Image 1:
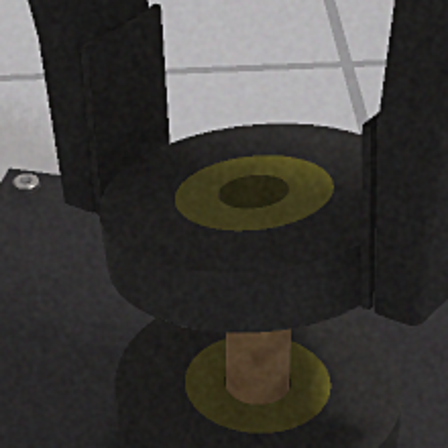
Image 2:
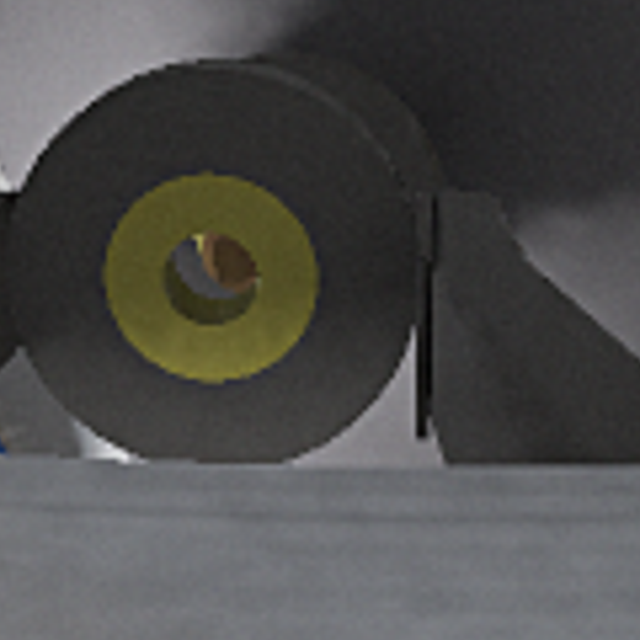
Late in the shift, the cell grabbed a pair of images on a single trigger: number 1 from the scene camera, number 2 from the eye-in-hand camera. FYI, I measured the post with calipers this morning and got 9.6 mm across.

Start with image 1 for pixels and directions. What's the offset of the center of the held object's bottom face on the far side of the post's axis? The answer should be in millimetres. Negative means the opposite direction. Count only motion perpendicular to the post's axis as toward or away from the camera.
-1

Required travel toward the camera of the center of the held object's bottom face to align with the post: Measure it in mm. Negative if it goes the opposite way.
-1

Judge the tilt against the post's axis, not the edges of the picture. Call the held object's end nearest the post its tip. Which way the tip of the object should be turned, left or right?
It should be turned to the left.

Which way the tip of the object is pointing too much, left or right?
It points too much to the right.

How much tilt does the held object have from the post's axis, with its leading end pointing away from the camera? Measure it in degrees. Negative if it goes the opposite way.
-7

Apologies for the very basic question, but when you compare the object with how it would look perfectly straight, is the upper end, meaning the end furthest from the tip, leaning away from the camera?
Yes
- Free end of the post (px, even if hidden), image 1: (260, 277)
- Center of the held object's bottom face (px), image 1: (260, 252)
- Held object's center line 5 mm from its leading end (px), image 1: (256, 221)
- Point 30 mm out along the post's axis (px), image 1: (264, 101)
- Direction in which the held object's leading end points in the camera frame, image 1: [0.14, 0.88, 0.45]
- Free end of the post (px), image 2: (237, 256)
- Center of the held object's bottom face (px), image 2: (218, 255)
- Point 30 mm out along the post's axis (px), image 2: (160, 324)
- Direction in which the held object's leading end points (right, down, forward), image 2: [-0.07, -0.22, 0.97]
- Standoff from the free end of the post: 6 mm
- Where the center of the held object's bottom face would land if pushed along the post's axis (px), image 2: (231, 244)
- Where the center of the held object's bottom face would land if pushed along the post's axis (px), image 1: (259, 283)

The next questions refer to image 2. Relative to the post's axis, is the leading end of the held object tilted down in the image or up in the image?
Up

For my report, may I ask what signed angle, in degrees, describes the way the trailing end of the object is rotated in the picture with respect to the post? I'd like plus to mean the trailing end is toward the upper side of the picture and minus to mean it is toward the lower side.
-3°

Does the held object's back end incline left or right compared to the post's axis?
Right

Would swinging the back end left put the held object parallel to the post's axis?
Yes
